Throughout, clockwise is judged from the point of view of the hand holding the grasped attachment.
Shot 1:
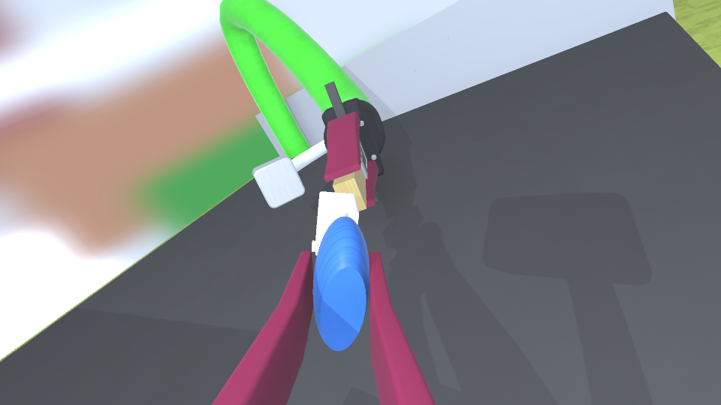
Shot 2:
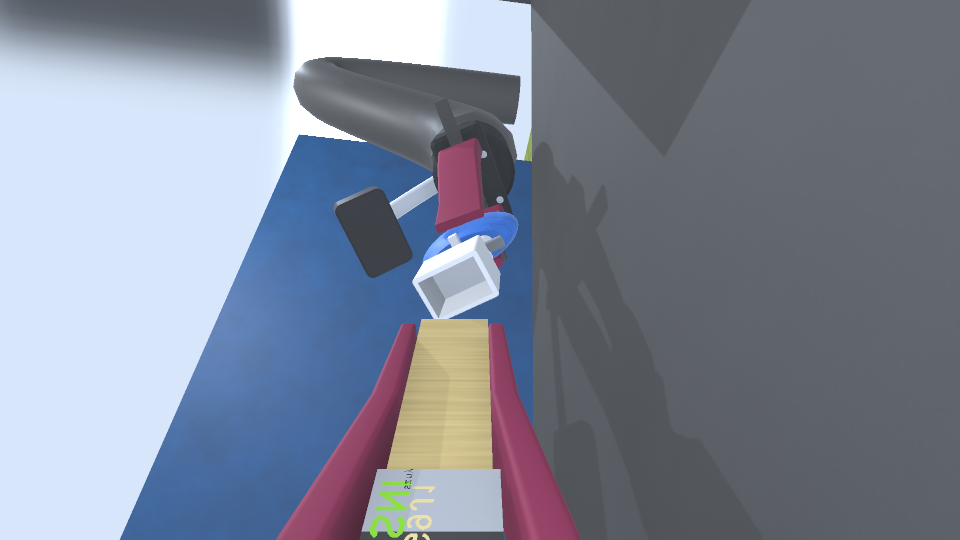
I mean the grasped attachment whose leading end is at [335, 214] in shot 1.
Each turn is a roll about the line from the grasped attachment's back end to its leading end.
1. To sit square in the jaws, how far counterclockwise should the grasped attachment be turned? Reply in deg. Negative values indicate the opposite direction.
+7.3
